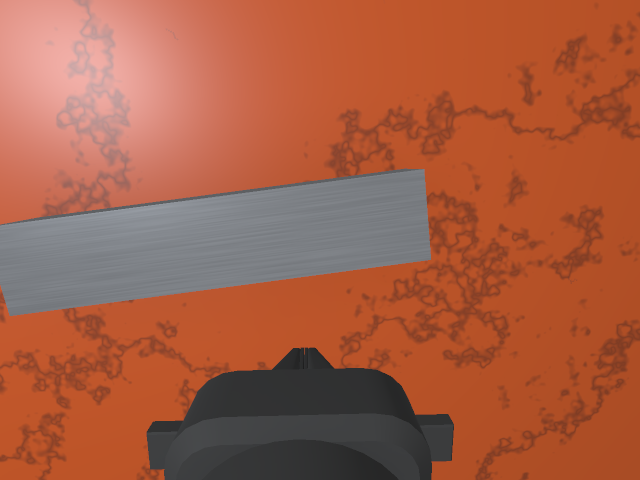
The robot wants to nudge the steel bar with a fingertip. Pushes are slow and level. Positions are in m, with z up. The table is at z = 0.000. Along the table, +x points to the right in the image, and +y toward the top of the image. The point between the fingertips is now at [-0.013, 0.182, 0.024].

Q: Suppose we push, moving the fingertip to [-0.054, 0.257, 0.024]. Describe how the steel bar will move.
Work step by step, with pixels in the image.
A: The push goes from [304, 358] to [199, 188].
In the image, it goes mostly up.
The center of mass is at [221, 237]. Projected to the push's height, it's at [216, 240].
The push's line passes right of the center of mass.
Pushing up, right of the center of mass, turns it counterclockwise.
Answer: It slides, and turns counterclockwise by about 15° (seen from above).

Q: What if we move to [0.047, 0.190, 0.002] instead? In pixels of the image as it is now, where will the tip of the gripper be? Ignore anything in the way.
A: [425, 322]

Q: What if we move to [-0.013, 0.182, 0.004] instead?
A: [304, 339]

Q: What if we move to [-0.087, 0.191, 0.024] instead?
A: [132, 343]

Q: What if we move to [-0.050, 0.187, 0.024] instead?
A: [219, 351]
